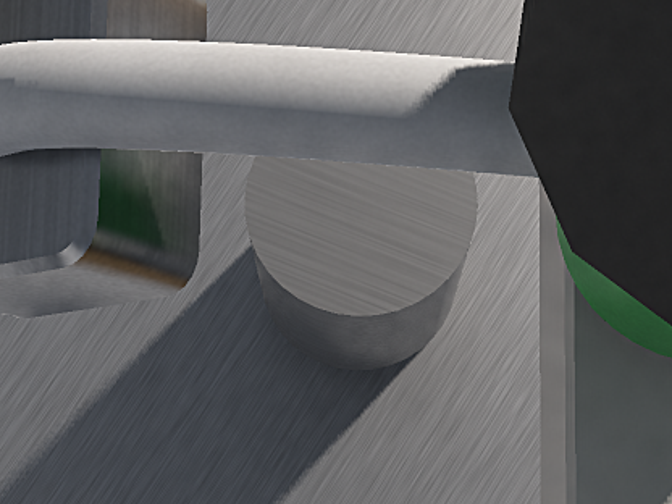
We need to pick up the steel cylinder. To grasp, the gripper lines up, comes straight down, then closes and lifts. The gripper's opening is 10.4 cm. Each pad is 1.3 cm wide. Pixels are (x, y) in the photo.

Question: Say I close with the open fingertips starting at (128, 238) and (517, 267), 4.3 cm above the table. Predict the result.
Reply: It's held firmly, and lifts cleanly.
